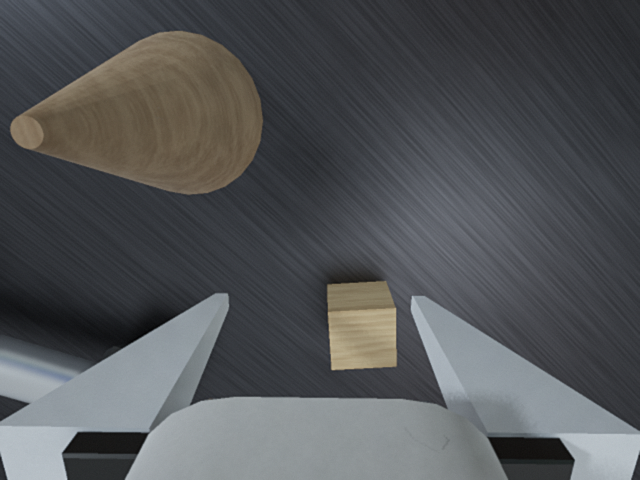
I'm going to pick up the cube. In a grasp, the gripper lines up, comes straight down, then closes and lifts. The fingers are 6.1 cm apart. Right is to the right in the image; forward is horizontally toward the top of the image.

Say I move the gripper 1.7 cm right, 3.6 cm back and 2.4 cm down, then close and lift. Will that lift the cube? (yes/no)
no

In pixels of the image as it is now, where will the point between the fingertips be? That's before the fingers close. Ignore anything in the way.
[361, 355]

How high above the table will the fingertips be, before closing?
3.8 cm

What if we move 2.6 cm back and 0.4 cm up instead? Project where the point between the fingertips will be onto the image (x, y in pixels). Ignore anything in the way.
[319, 375]

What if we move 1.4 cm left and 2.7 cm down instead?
[284, 270]

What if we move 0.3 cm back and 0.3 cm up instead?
[319, 313]

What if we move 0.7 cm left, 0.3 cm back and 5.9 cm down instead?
[305, 251]
